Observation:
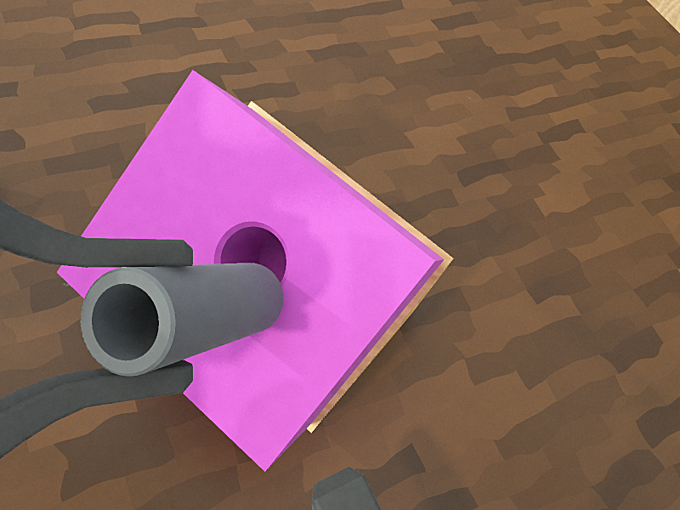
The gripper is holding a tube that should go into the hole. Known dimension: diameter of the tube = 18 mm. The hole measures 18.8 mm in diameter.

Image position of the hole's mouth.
[250, 262]
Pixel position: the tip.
[250, 298]
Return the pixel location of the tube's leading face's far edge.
[218, 301]
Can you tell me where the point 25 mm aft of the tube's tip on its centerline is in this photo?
[201, 307]
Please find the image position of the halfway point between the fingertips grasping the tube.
[187, 313]
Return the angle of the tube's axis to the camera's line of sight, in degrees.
24°
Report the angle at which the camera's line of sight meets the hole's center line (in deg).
24°
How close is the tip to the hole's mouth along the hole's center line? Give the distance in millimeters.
2.5 mm
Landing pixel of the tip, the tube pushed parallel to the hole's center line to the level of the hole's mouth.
[254, 297]
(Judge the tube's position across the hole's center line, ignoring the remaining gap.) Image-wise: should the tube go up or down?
Up
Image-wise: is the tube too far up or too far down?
Too far down
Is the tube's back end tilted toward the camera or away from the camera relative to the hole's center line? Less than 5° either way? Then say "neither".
neither
